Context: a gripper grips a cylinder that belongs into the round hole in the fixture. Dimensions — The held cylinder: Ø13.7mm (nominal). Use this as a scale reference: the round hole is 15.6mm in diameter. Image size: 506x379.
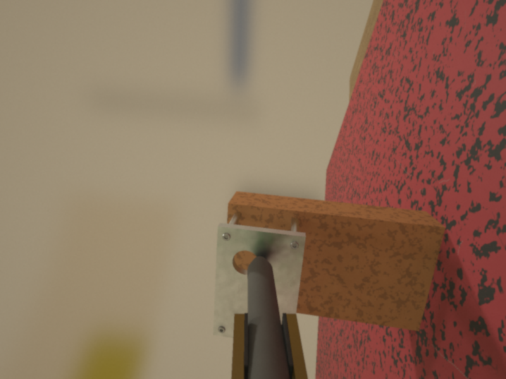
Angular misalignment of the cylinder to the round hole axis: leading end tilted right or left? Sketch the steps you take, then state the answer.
Leading end at (259, 262)
50 mm back along its center line: (264, 323)
If it were straight, that would be at (245, 321)
The difference has a component of 18.6 px right
At about 2.43 px/mm, that's 18.6 / 2.43 = 7.7 mm
Its back end leans asin(7.7 / 50) = 9° that way, so its leading end points left
Answer: Left

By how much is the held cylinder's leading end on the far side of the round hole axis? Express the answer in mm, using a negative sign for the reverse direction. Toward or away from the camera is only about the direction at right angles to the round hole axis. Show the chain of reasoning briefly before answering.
Leading end at (259, 262), round hole at (245, 262)
Gap along the axis ≈ 2.1 mm
Pushed straight in, it lands at (259, 260)
Its miss has a component of 5.8 px closer to the camera
Scale that way ≈ 1.55 px/mm
Offset = 5.8 / 1.55 = 3.7 mm
Answer: -3.7

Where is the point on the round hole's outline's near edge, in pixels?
(248, 251)

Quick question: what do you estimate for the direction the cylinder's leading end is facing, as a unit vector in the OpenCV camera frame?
[-0.02, -0.28, 0.96]

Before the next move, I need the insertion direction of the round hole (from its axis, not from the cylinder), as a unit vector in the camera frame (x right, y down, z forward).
[0.13, -0.26, 0.96]

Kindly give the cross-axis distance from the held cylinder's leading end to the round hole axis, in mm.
8.5
